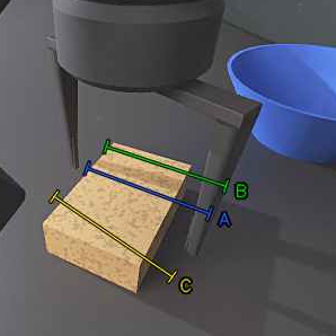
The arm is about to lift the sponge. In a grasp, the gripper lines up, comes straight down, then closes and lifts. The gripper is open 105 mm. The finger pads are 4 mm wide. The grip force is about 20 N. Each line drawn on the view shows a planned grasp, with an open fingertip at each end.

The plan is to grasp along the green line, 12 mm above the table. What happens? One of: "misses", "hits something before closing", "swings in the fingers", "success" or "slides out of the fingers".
misses
